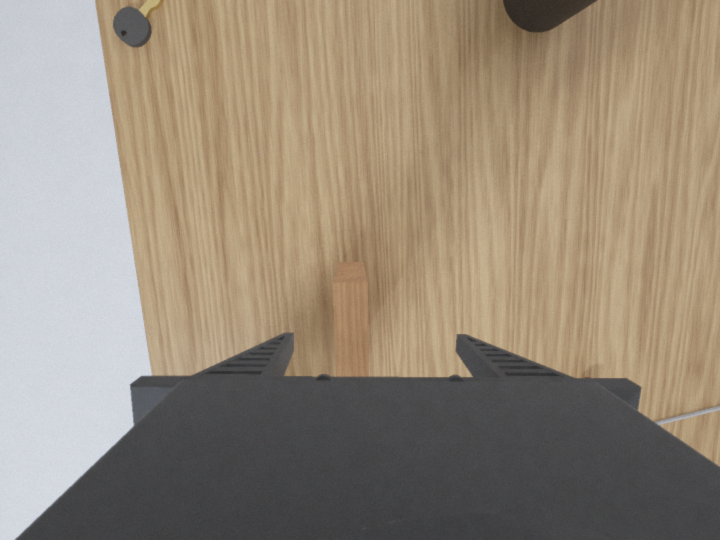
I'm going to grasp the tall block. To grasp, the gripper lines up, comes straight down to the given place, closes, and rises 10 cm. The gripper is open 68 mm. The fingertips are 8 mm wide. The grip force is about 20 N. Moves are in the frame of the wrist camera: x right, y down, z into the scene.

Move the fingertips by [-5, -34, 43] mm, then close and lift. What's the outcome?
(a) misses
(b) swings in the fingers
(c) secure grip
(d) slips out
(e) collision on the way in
a
